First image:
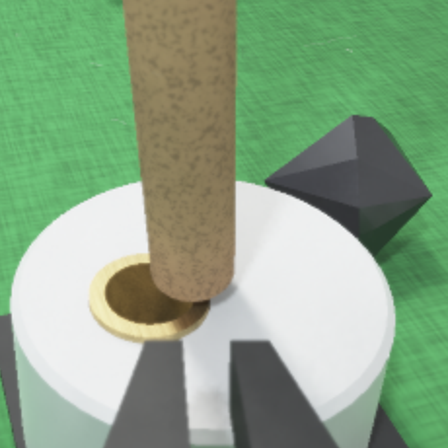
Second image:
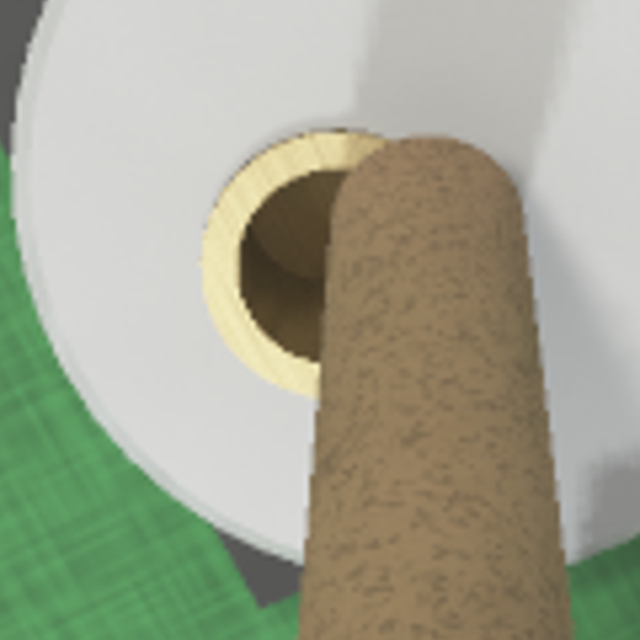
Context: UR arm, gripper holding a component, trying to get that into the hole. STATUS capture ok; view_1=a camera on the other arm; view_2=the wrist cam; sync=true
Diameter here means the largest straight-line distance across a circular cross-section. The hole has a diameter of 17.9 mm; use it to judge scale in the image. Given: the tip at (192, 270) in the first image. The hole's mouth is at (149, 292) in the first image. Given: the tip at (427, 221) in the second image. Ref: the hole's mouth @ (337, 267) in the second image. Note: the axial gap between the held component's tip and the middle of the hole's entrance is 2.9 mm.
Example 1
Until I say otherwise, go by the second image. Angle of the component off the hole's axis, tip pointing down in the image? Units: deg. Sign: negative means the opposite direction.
-11
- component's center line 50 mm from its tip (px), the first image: (183, 72)
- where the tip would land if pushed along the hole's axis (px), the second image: (426, 214)
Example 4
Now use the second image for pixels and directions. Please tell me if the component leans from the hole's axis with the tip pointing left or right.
right
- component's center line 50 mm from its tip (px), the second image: (433, 507)
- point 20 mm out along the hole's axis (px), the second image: (342, 321)
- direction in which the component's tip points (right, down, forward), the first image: [0.06, 0.72, 0.69]
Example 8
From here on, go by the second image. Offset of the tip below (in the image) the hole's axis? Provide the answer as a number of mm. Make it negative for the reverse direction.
-4.7
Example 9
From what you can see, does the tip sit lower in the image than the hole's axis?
no
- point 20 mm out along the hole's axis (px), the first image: (151, 211)
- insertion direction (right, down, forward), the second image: [0.00, -0.19, 0.98]
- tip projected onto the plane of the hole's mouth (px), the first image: (192, 281)
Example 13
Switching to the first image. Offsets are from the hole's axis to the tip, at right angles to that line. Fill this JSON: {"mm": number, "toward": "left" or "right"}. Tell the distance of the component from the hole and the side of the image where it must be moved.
{"mm": 8.3, "toward": "left"}
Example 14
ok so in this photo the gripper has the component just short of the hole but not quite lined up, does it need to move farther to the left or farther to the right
farther to the left
